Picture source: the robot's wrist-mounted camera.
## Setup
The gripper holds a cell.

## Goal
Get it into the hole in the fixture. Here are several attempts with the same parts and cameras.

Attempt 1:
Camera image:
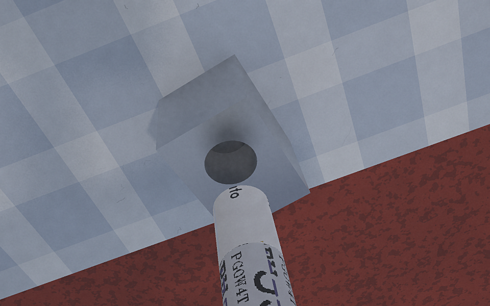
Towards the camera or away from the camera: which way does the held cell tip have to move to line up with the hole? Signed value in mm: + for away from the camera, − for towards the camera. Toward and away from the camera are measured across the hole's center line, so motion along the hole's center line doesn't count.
-3.1

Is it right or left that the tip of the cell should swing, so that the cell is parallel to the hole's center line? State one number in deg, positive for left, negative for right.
0
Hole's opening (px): [230, 163]

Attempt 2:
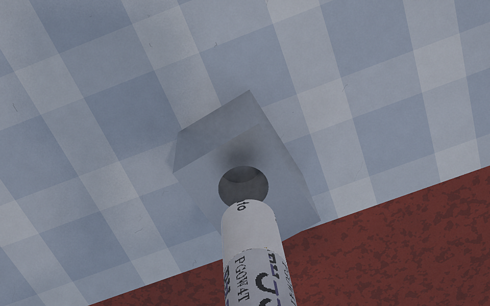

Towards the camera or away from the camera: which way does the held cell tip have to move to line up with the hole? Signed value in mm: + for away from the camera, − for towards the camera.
0.0

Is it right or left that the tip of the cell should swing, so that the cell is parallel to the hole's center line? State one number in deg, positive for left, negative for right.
0
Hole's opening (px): [243, 188]

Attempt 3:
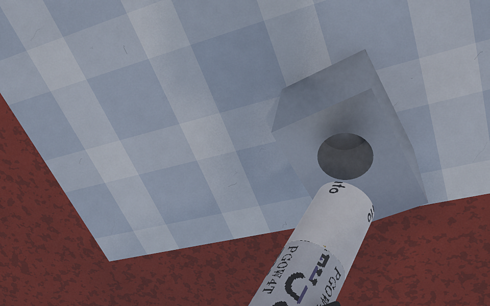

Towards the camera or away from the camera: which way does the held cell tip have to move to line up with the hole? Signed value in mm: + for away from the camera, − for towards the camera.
-3.2

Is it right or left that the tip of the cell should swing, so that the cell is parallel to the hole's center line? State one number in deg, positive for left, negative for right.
20
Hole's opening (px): [345, 157]

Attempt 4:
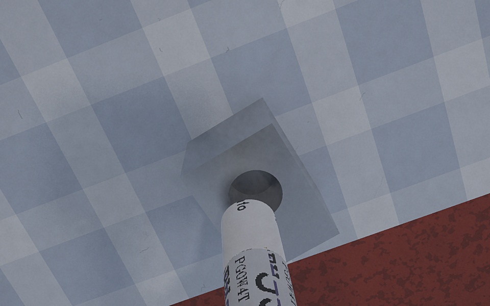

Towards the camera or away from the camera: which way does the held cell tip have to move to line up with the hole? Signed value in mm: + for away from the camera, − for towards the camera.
-4.7

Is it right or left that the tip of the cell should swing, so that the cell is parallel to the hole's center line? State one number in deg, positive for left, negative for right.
-1
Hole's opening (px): [255, 195]

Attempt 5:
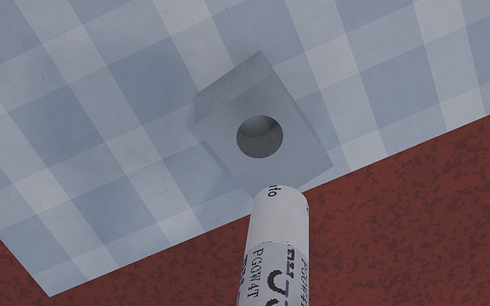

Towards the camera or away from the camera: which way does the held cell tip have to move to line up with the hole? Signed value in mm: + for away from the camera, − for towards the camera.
-6.2

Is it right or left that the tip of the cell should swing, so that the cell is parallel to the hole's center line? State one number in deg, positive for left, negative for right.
12
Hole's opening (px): [259, 137]

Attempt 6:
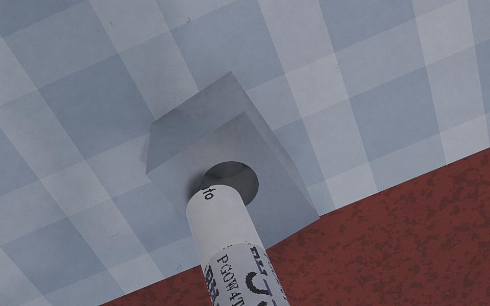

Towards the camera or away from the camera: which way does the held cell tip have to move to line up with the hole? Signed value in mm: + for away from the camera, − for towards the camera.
-4.3

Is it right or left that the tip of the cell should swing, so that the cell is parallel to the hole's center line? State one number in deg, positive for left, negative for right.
-9
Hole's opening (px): [229, 186]

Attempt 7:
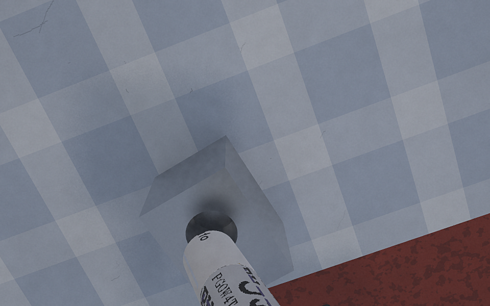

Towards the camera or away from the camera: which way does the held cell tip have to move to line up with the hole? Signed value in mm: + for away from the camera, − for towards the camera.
0.0

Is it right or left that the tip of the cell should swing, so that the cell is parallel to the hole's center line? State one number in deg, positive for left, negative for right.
-15
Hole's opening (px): [211, 234]
